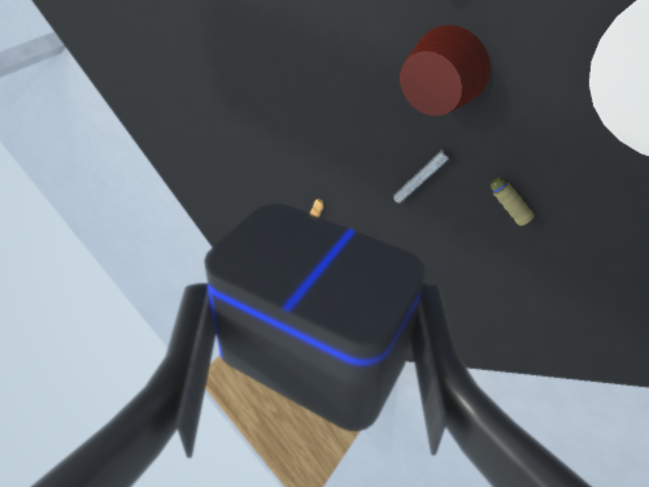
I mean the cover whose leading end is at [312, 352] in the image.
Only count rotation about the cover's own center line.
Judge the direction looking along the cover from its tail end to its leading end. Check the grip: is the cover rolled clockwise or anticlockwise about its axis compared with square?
clockwise
